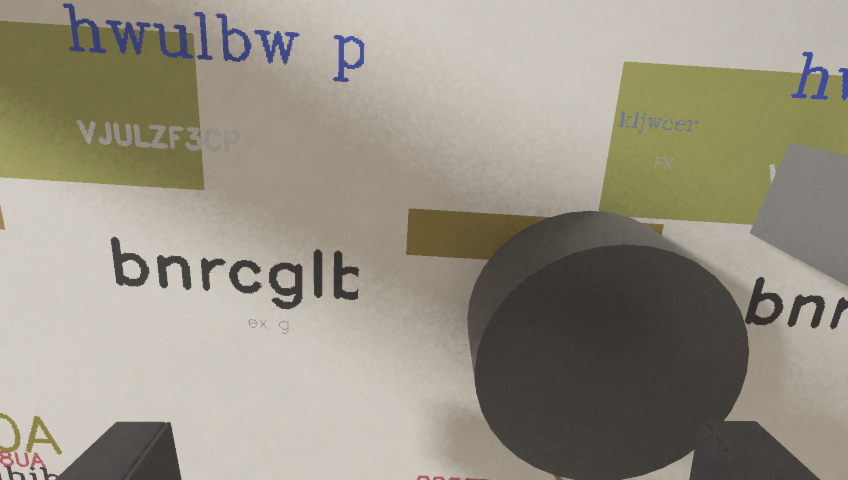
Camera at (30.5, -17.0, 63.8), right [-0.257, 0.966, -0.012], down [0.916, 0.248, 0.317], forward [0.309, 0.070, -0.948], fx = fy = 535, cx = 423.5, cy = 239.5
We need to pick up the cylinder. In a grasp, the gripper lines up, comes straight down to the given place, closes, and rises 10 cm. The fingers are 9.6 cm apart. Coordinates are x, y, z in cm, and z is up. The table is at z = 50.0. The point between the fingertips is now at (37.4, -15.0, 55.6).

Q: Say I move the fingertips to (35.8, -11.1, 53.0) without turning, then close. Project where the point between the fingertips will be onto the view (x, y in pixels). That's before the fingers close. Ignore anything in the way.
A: (615, 368)

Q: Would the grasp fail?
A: Yes

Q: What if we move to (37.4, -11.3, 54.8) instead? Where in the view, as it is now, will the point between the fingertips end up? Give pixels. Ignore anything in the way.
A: (606, 479)

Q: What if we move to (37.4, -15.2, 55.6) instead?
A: (427, 465)

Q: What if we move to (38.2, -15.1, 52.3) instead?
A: (422, 397)
